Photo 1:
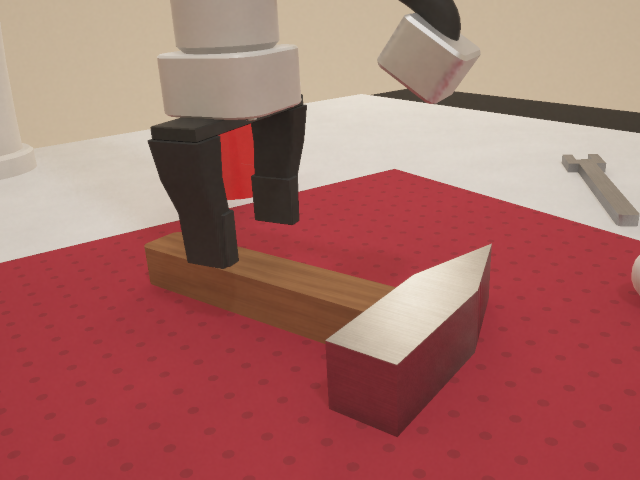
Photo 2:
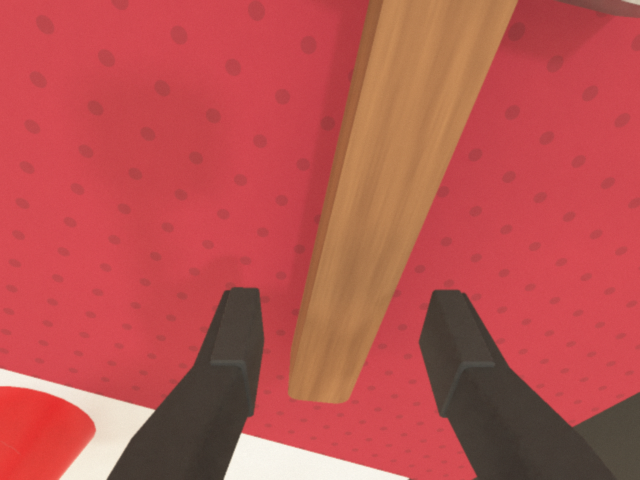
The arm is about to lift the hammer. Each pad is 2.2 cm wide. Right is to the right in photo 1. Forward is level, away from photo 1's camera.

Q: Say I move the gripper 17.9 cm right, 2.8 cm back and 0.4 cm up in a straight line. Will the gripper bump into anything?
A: No
